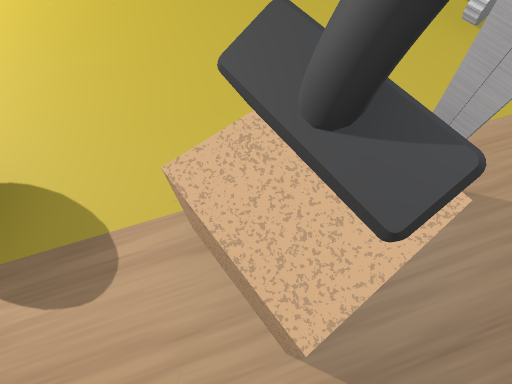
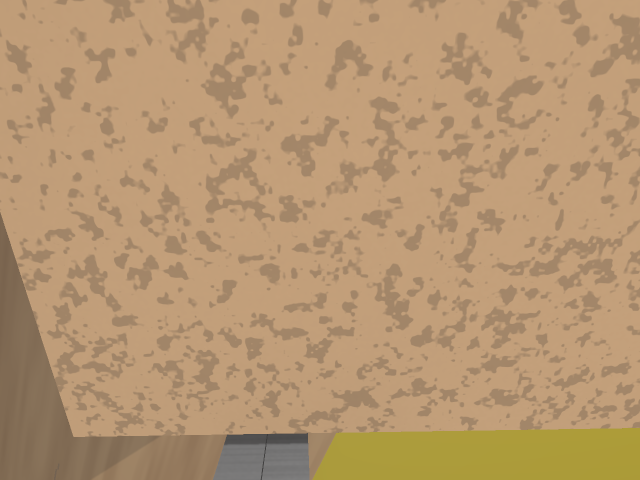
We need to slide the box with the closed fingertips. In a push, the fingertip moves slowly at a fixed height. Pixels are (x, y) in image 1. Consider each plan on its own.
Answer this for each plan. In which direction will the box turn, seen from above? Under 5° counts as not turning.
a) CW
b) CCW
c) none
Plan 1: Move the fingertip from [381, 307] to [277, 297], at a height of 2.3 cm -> a
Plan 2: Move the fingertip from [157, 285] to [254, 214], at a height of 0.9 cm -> a
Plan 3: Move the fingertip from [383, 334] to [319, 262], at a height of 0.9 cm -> c
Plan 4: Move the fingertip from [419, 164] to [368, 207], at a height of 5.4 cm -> a
